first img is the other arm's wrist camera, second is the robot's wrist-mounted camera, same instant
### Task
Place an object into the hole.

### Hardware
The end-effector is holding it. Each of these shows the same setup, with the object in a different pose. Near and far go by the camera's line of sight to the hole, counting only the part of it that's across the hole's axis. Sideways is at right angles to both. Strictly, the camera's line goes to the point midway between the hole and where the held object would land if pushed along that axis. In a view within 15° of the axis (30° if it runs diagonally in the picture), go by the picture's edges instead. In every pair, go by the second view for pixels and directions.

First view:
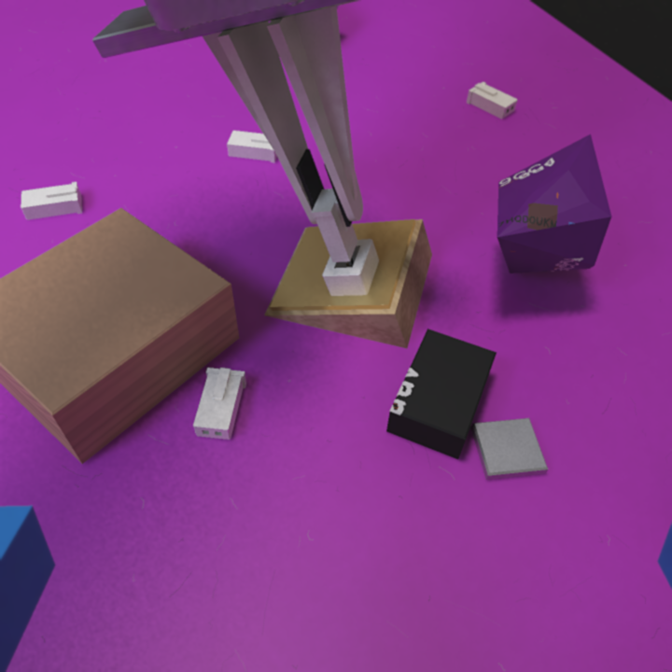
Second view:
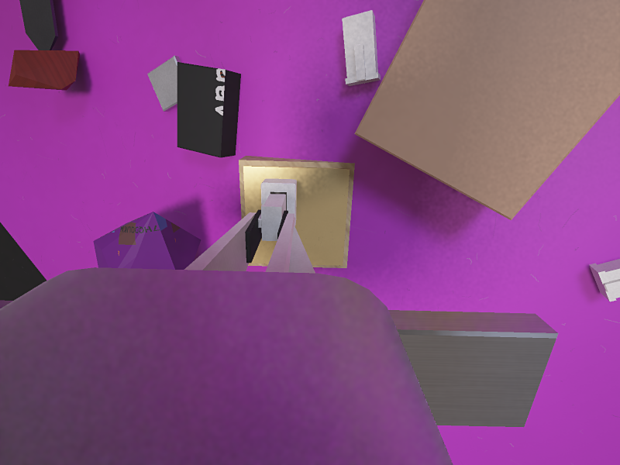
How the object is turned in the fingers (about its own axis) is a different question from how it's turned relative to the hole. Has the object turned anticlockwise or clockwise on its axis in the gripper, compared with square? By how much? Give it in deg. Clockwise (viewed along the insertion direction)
0 deg
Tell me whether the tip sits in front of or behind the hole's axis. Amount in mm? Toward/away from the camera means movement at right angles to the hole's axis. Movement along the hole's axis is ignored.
0 mm
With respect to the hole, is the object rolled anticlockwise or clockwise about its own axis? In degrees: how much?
0 deg
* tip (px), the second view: (277, 207)
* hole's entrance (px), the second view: (278, 205)
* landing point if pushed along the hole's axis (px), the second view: (278, 205)
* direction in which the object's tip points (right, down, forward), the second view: [0.00, -0.34, 0.94]

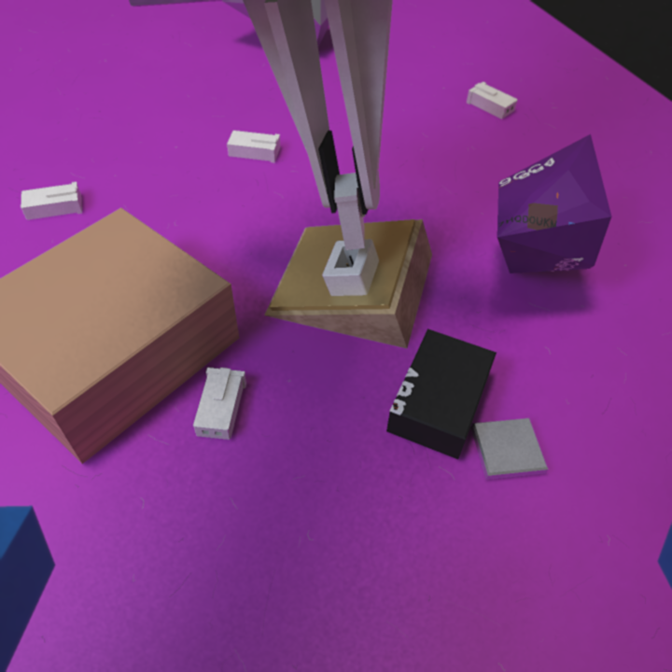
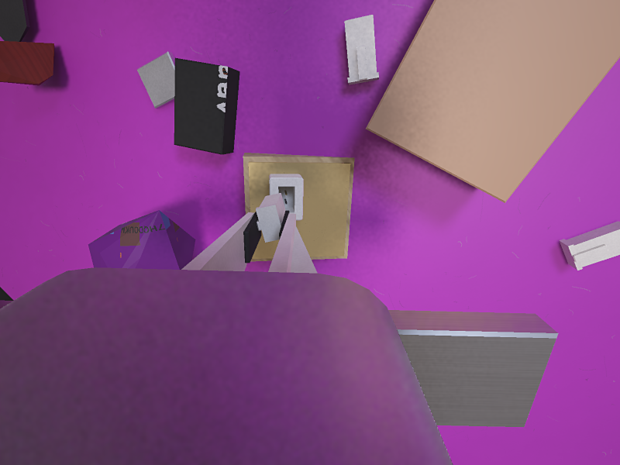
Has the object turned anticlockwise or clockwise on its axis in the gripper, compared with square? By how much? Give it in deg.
anticlockwise, 14 deg
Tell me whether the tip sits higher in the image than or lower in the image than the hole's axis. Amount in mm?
lower, 1 mm
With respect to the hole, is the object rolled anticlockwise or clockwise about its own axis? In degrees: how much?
anticlockwise, 14 deg
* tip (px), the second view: (276, 207)
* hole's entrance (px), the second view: (286, 199)
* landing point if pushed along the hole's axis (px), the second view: (276, 203)
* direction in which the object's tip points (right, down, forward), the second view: [0.00, -0.34, 0.94]

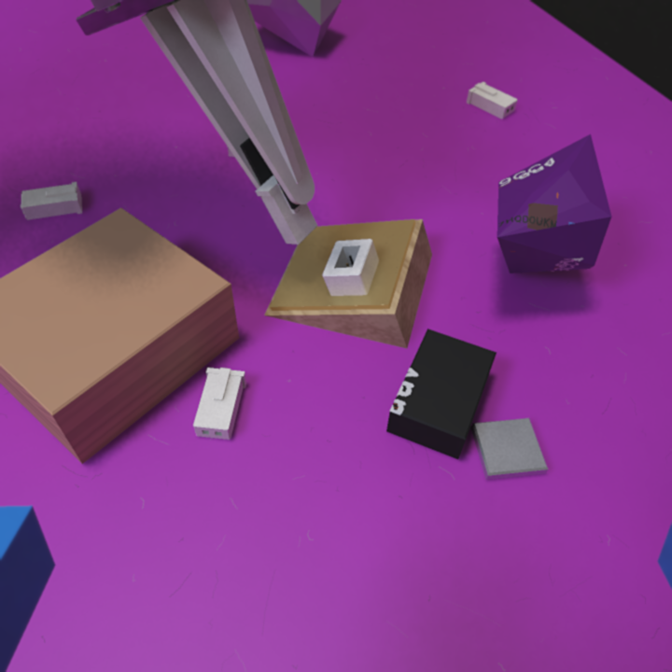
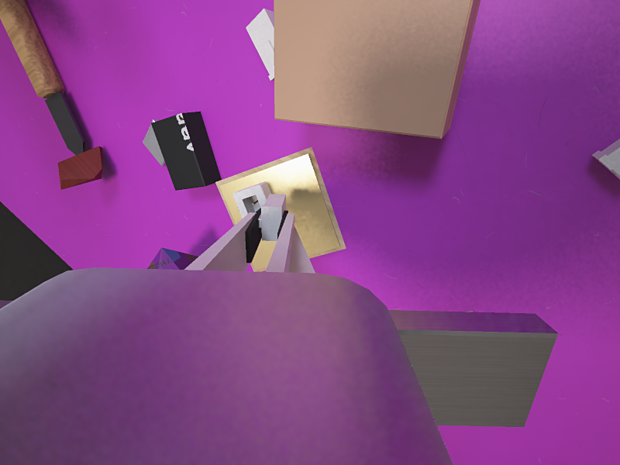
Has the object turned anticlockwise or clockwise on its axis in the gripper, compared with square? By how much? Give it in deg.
0 deg
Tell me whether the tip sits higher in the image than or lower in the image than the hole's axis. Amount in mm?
higher, 4 mm
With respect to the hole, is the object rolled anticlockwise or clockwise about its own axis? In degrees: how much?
clockwise, 21 deg
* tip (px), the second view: (277, 207)
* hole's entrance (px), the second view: (253, 209)
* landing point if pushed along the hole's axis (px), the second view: (283, 201)
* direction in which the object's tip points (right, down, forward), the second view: [0.00, -0.34, 0.94]

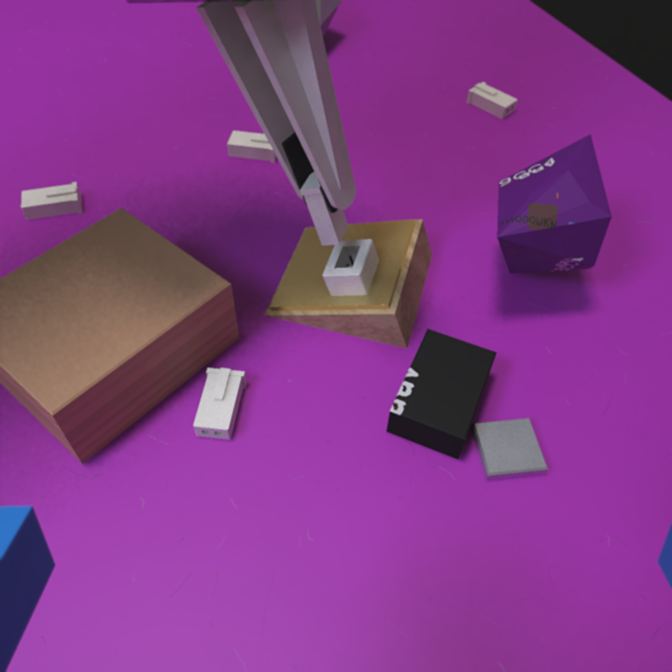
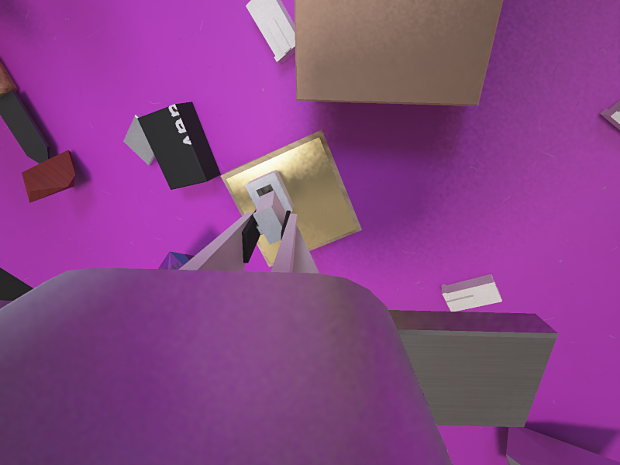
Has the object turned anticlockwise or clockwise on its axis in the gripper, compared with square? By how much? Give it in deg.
anticlockwise, 25 deg
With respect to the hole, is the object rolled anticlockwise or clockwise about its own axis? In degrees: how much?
0 deg
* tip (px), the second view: (273, 204)
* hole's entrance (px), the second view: (269, 199)
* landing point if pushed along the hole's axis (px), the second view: (275, 200)
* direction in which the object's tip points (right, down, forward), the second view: [-0.06, -0.41, 0.91]
